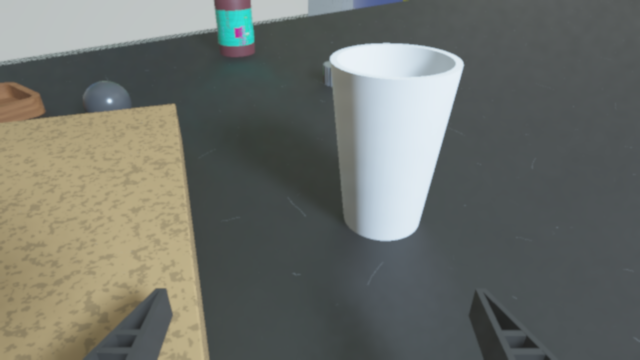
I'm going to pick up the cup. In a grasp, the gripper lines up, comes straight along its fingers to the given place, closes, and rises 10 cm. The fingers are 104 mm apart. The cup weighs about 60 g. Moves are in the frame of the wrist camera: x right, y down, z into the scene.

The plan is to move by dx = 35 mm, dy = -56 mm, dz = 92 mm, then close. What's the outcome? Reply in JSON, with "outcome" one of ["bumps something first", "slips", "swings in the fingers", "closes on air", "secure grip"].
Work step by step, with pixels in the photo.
Open fingertips: (290, 154) and (475, 154)
Their height above the table: 50 mm
Way in: clear.
The fingers overlap it by 20 mm from their tips.
Width at the pads: 54 mm
Once gripped, the pads press on it about 20° from head-on.
Weight: about 60 g
Center of mass: (387, 148)
The pads can hold that.
Answer: {"outcome": "secure grip"}

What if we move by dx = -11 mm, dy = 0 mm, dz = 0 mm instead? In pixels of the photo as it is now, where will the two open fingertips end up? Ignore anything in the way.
(138, 301) and (440, 302)
